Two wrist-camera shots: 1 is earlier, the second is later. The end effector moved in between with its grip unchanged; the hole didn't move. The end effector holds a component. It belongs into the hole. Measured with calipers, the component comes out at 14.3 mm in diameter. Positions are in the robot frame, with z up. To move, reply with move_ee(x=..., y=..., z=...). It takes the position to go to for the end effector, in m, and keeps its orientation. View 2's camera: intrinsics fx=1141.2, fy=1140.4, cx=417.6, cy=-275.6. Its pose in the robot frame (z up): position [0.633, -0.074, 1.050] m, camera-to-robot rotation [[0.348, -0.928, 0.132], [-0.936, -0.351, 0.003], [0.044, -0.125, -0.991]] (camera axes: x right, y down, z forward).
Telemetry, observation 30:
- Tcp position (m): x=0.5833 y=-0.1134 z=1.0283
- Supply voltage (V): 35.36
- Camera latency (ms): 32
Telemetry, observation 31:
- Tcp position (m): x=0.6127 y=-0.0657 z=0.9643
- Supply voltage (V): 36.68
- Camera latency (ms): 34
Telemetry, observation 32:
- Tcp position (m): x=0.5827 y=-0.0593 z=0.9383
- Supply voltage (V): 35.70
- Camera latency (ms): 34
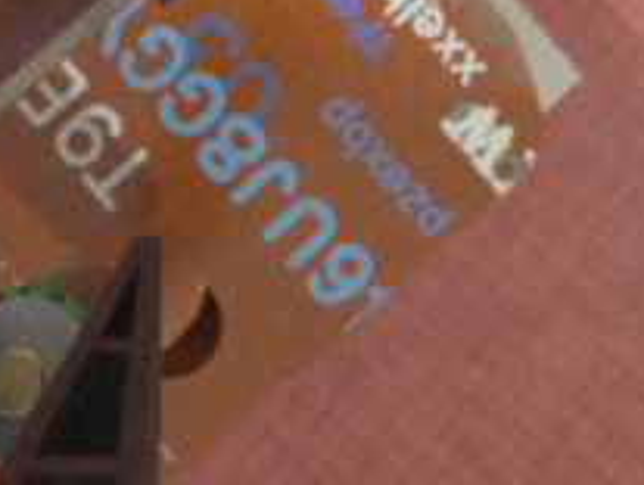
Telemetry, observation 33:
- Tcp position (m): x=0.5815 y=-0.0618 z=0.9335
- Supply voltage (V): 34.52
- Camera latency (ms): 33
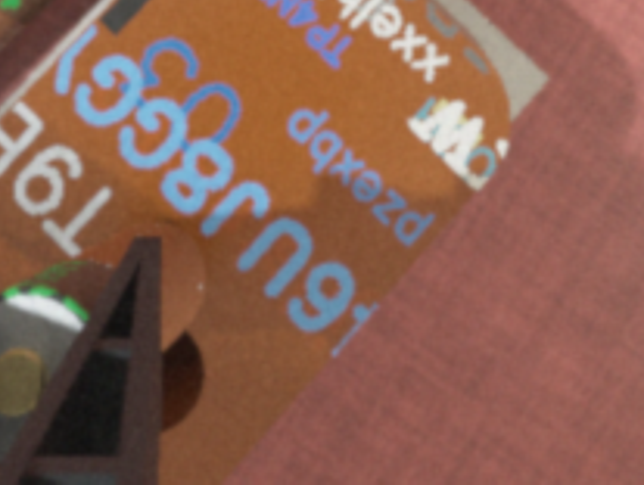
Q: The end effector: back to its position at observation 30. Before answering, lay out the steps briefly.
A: Now at x=0.5815 y=-0.0618 z=0.9335
Move by x=0.0018 y=-0.0516 z=0.0948
x: 0.5815 + 0.0018 = 0.5833
y: -0.0618 - 0.0516 = -0.1134
z: 0.9335 + 0.0948 = 1.0283
Answer: move_ee(x=0.5833, y=-0.1134, z=1.0283)
